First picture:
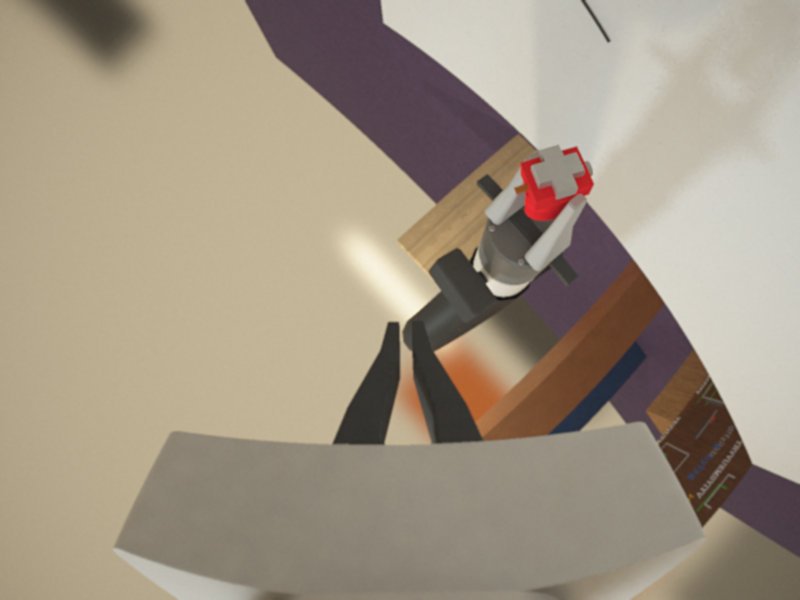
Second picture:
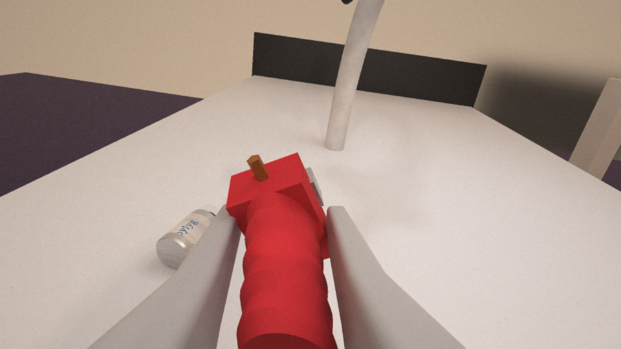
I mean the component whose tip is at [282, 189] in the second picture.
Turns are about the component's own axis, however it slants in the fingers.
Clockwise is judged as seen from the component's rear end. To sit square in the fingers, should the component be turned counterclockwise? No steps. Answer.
no
